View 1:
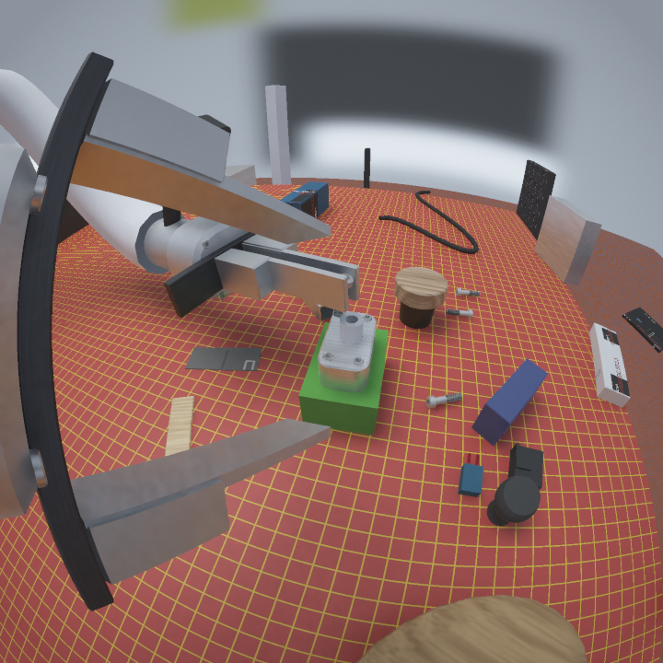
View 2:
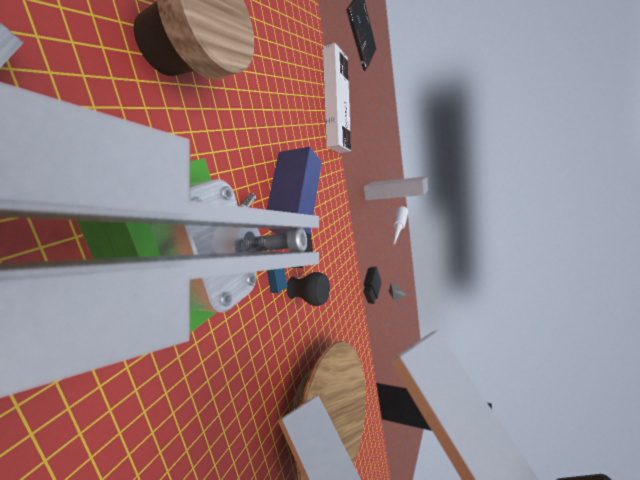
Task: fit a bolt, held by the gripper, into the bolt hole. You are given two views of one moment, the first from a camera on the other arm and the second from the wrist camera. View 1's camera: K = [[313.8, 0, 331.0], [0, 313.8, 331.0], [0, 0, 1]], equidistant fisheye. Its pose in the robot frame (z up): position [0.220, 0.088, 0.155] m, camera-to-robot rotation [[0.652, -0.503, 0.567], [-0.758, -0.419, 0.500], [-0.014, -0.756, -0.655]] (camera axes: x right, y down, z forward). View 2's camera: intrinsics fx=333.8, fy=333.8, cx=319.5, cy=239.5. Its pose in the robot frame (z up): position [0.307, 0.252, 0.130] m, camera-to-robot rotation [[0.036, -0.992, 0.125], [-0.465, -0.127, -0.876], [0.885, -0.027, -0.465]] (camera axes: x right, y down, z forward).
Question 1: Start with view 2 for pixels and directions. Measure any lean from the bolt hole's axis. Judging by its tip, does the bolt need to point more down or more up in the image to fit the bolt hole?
up
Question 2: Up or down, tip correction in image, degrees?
Up 4°
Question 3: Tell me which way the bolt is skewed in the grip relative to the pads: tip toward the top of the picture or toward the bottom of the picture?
Down
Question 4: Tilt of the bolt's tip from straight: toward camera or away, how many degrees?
Toward, 9°
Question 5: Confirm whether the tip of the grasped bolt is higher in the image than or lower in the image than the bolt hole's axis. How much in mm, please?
2 mm lower
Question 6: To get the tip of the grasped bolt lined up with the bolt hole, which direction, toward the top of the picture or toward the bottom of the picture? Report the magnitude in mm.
2 mm up
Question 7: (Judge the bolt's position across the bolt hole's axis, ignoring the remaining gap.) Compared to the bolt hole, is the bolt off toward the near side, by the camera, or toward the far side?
Toward the near side, 8 mm.
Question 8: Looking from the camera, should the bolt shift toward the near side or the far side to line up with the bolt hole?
Far side
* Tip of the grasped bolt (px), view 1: x=337, y=314
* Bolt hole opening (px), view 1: x=351, y=319
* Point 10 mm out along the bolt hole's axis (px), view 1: x=352, y=303
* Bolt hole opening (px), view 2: x=249, y=240
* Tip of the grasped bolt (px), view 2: x=237, y=246
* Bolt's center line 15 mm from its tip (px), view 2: x=279, y=241
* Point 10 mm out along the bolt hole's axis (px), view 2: x=273, y=240
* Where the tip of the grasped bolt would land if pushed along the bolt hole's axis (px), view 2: x=234, y=246
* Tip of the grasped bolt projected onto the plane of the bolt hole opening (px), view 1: x=337, y=316
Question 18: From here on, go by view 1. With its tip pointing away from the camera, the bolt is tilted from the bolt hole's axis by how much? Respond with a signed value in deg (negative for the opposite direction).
1
